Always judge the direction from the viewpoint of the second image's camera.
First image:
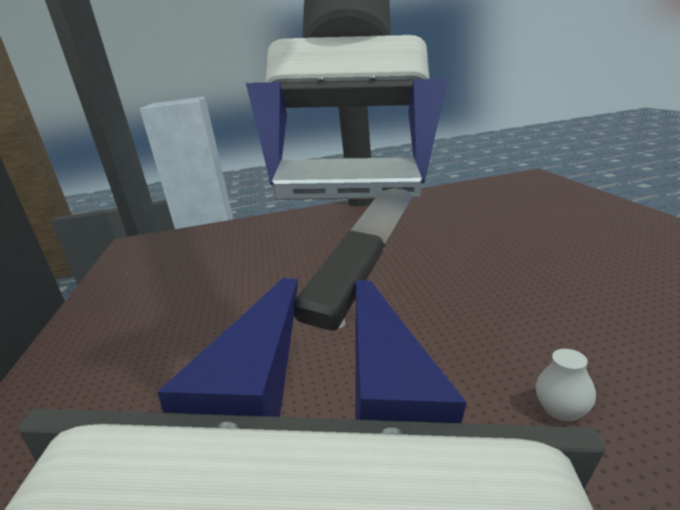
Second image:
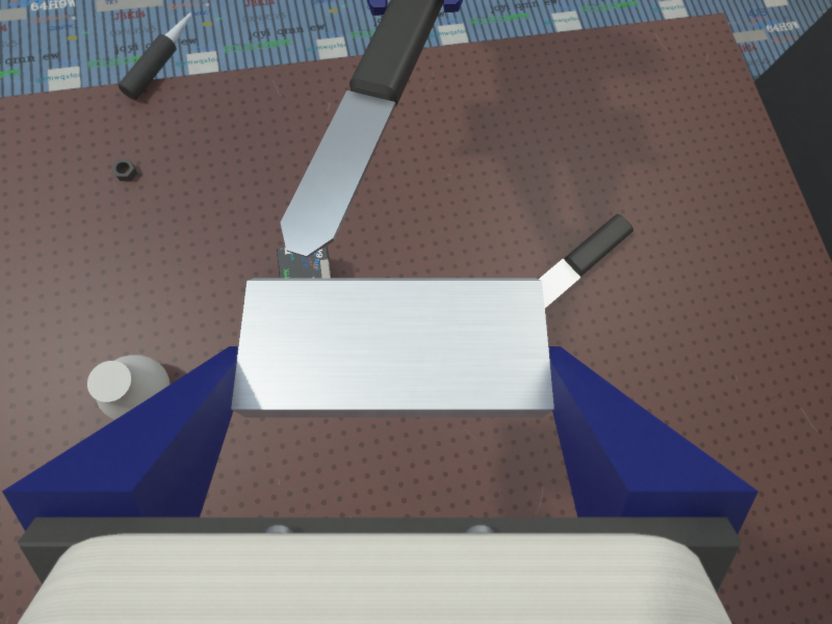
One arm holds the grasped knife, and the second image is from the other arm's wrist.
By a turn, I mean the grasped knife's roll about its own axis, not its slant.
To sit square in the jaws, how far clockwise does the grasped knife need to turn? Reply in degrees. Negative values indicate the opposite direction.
-0.1
